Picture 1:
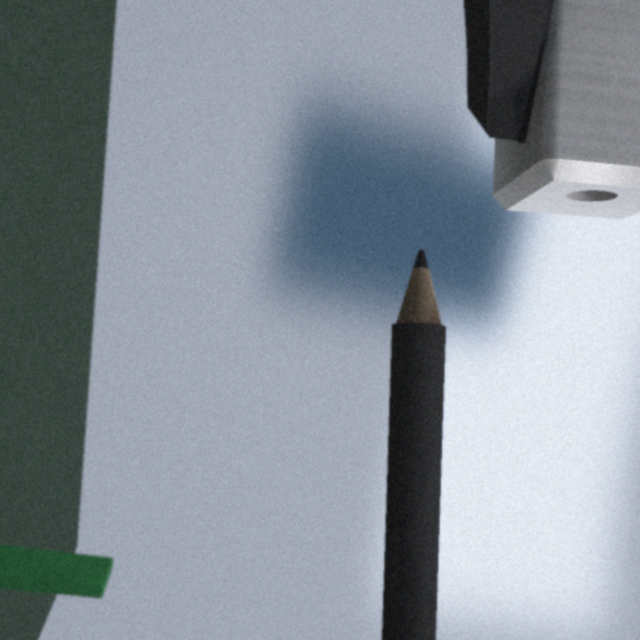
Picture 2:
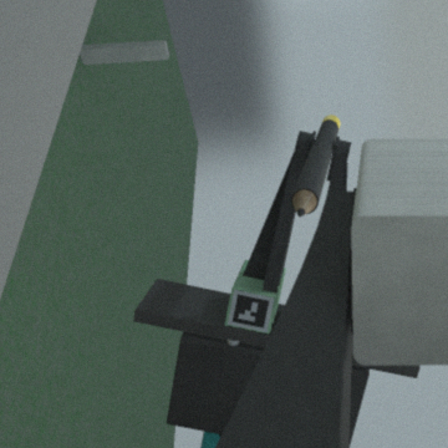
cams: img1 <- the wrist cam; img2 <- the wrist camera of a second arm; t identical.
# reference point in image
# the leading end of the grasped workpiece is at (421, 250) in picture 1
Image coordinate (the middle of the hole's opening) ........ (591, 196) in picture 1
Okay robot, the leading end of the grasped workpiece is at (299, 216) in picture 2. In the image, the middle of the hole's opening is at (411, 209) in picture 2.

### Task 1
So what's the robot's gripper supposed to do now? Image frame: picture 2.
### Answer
Tilt the grasped workpiece's rear end 3.0 degrees closer to the camera, pivoting on its leading end. Move the grasped workpiece 26.9 mm right and 10.5 mm closer to the camera. Then push it straight in.
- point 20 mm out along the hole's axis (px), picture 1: (586, 324)
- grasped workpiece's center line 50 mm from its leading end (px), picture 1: (409, 608)
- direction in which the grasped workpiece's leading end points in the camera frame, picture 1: [0.03, -1.00, -0.01]
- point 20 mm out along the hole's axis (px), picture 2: (408, 177)
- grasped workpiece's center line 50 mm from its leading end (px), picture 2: (319, 159)
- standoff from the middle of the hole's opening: 11.1 mm
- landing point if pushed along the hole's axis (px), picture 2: (293, 236)
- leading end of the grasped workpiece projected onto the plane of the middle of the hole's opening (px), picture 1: (423, 169)
